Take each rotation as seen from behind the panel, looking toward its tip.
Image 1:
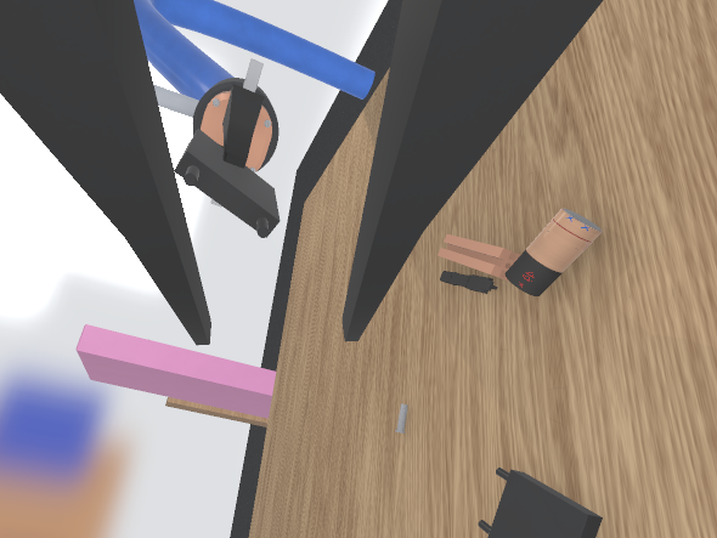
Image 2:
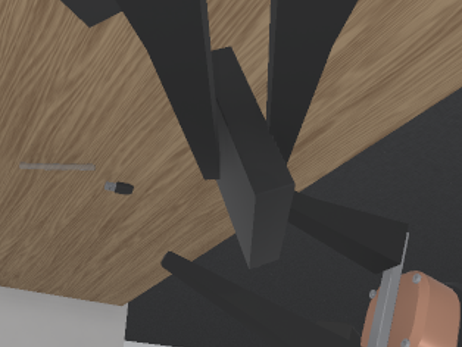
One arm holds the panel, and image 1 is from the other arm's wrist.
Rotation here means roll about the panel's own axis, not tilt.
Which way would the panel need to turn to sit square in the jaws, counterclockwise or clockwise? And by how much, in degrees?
clockwise, 18 degrees
